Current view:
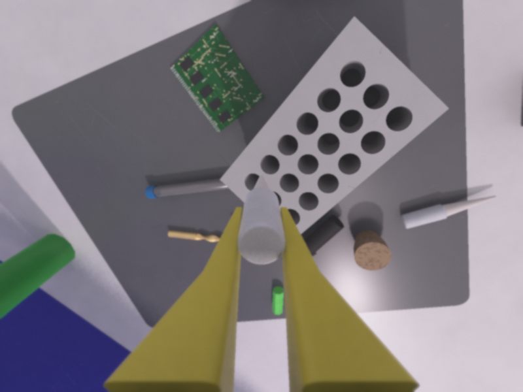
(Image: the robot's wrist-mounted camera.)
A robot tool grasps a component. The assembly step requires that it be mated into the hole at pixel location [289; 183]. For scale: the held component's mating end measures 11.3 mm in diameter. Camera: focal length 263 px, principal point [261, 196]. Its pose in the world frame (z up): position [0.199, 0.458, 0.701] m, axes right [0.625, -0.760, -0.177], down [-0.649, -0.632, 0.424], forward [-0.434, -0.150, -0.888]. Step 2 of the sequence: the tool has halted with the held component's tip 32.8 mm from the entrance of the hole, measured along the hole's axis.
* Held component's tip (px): [261, 177]
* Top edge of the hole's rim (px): [289, 173]
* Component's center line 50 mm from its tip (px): [261, 210]
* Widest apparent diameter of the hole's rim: 20 px
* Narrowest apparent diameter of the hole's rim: 19 px
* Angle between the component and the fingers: 20°
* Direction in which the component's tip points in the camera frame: [0.00, -0.32, 0.95]
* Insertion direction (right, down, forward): [0.28, -0.33, 0.90]
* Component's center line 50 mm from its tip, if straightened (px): [225, 210]
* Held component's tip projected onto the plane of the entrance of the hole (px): [275, 164]
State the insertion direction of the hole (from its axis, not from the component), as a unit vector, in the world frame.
[0.00, -0.14, -0.99]
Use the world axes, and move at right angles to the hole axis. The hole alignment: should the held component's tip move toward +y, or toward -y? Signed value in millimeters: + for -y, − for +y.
15.6
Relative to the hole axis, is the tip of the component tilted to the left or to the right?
Left
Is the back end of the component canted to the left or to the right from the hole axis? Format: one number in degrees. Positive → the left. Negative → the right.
-17
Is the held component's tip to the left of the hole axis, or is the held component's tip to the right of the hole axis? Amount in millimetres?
Left, 10.2 mm
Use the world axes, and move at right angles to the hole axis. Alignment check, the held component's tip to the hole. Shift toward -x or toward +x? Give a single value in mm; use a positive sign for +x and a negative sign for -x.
-2.7
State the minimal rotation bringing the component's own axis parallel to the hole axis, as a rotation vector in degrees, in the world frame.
[-12, -12, 2]
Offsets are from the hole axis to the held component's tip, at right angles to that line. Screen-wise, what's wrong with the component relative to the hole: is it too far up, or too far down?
It's too far up on the screen.
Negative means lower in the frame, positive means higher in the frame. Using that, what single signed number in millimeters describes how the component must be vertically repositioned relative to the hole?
-12.3 mm
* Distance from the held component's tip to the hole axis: 16.0 mm
